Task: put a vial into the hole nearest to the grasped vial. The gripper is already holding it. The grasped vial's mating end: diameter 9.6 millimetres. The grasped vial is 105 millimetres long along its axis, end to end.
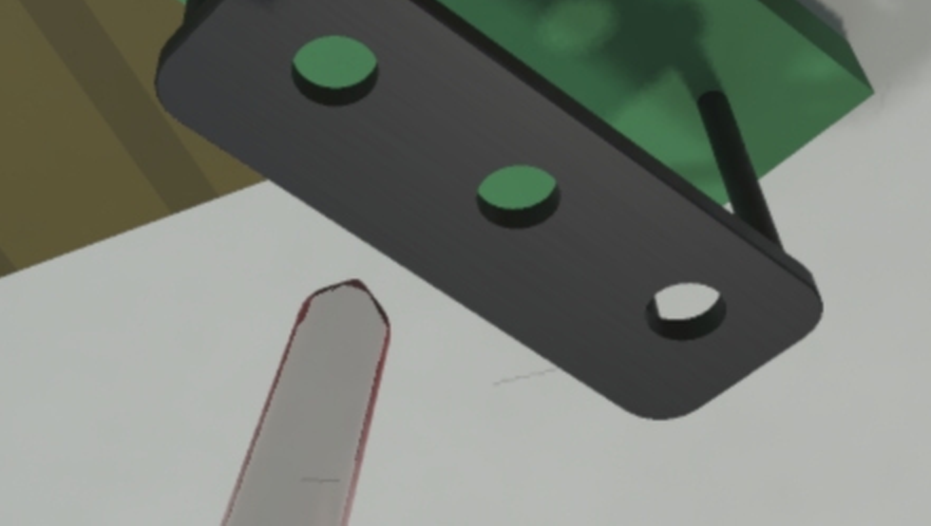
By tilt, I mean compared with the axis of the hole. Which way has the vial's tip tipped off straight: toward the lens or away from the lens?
Away from the lens, by 18°.

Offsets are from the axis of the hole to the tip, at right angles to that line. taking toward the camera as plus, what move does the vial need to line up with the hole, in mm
+4 mm

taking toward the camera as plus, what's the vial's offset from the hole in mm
-4 mm

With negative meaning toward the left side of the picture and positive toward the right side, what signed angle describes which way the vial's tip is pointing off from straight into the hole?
+8°

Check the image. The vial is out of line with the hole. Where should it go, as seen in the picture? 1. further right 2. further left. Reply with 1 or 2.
2

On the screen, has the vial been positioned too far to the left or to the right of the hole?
It has been positioned too far to the right.

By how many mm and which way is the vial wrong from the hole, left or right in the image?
2 mm right
